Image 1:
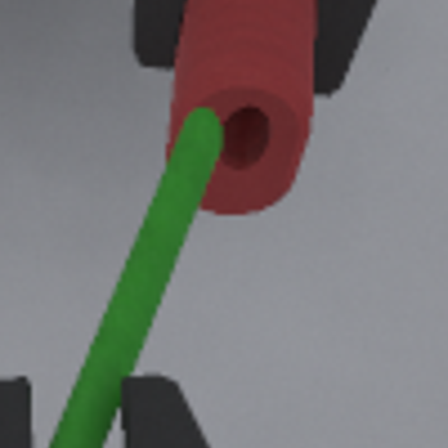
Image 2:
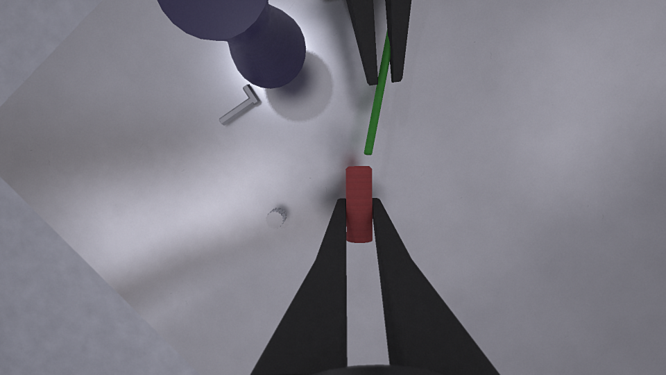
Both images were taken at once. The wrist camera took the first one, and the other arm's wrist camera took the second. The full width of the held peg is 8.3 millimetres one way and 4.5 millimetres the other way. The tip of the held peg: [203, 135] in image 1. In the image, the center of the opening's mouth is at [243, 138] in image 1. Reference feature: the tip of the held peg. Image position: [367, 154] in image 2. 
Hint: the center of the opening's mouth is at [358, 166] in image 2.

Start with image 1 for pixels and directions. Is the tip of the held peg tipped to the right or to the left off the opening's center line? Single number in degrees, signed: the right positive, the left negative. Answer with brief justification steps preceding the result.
Tip at [203, 135]
30 mm back along its center line: [125, 325]
If it were straight, that would be at [185, 339]
The difference has a component of 60.5 px to the left
At about 10.36 px/mm, that's 60.5 / 10.36 = 5.8 mm
Its back end leans asin(5.8 / 30) = 11° that way, so its tip points to the right
Answer: 11

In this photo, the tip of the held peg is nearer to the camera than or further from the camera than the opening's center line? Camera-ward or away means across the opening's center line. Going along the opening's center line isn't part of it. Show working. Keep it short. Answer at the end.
Image 1: tip at [203, 135], opening at [243, 138]
Image 2: tip at [367, 154], opening at [358, 166]
Let g be the gap along the axis, d the offset away from image 1's camera, and s the offset to the right in image 1
s ≈ -4.4 mm
In image 1 it looks -0.2 mm out along the axis: 0.66 g + 0.75 d + 0.01 s = -0.2
In image 2 it looks 6.5 mm out along the axis: 1.0 g - 0.04 d + 0.01 s = 6.5
Solving: g = 6.3 mm, d = -5.8 mm
Answer: nearer

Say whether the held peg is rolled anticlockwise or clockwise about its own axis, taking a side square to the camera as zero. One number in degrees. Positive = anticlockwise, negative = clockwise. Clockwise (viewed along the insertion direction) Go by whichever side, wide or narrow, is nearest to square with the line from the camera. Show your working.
Across its tip, its midline runs from [187, 131] to [218, 138]
Square to the camera, that would run from [188, 129] to [218, 140]
So it's rolled about 12° anticlockwise
Answer: 12

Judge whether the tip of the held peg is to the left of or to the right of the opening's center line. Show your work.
Tip at [203, 135], opening at [243, 138]
Gap along the axis ≈ 6.3 mm
Pushed straight in, it lands at [206, 97]
Its miss has a component of 40.4 px to the left
Scale that way ≈ 9.13 px/mm
Offset = 40.4 / 9.13 = 4.4 mm
Answer: left

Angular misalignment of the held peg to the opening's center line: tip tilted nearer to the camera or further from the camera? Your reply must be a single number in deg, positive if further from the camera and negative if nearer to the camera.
1
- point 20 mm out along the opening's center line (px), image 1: [235, 264]
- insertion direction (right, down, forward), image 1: [0.15, -0.74, 0.66]
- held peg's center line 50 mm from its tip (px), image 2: [384, 64]
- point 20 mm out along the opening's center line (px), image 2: [357, 131]
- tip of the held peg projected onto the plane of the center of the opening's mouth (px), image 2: [367, 166]
